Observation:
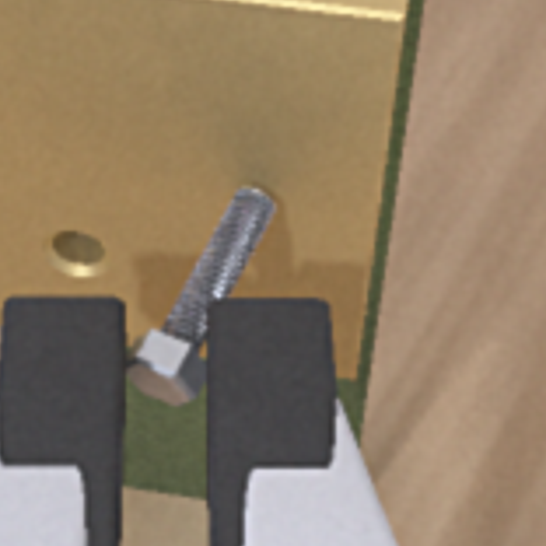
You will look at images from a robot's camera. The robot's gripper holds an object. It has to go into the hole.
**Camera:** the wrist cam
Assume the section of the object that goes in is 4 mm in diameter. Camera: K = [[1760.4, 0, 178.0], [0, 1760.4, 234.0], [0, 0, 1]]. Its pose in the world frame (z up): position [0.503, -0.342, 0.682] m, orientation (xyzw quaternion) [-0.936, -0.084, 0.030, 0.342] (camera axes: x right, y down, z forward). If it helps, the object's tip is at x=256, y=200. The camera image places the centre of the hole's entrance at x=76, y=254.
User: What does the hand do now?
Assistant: Tilt the object's back end 14° right and 12° closer to the camera, pivoting on its tip. Move the object 15.0 mm left and 14.7 mm farther from the camera. Then guide it straight in.
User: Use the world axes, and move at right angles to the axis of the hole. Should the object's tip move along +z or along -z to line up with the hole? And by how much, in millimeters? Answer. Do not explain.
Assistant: -z, 12.2 mm
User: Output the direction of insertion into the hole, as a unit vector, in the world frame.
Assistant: [0.00, 1.00, 0.00]
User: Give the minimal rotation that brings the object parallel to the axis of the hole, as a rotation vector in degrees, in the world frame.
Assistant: [-9, 0, 16]
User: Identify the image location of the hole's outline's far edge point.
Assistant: x=73, y=270
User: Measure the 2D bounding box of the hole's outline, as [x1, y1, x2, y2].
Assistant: [50, 236, 102, 271]
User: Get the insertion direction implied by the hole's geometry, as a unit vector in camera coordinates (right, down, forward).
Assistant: [0.18, -0.75, 0.63]
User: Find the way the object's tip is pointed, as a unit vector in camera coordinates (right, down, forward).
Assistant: [0.44, -0.78, 0.45]
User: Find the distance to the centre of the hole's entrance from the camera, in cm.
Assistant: 16.9 cm
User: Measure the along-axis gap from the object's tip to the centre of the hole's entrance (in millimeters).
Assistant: 0.7 mm
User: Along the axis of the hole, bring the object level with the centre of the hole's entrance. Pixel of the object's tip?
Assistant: x=257, y=194
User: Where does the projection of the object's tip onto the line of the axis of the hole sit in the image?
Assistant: x=74, y=260
